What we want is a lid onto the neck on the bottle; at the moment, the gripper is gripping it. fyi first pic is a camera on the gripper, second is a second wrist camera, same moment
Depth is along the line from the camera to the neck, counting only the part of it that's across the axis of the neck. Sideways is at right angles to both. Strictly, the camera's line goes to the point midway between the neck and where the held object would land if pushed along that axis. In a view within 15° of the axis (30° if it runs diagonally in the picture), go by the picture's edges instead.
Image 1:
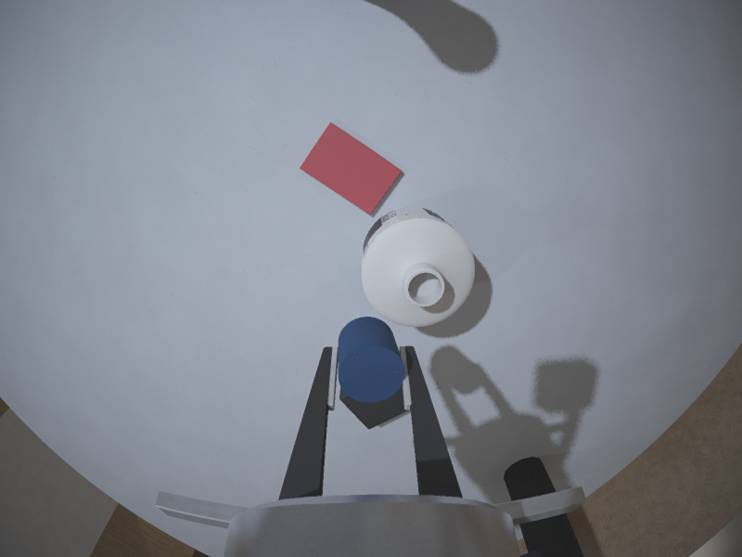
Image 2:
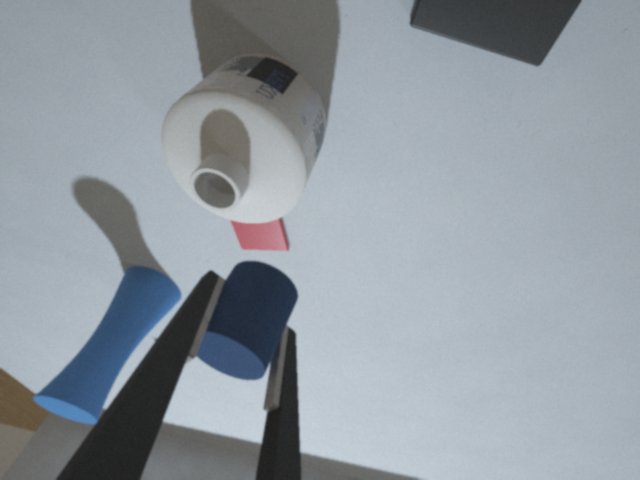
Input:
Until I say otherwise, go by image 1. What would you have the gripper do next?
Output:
Tilt the lid's tail end 5 degrees left and 3 degrees to the far side, pivoting on its leading end. Move the lid 32 mm right and 6 mm to the near side. Then push it straight on.
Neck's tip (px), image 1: (424, 288)
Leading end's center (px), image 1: (366, 342)
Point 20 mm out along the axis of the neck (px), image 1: (431, 304)
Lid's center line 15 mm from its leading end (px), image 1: (368, 358)
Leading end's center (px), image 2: (264, 285)
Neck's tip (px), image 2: (214, 191)
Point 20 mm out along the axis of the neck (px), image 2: (191, 222)
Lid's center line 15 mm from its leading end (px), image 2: (245, 320)
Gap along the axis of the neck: 33 mm
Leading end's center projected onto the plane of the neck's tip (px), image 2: (289, 226)
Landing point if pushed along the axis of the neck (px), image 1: (366, 311)
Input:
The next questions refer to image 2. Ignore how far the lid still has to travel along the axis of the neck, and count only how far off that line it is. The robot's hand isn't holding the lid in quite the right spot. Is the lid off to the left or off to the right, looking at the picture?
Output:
It's off to the right.
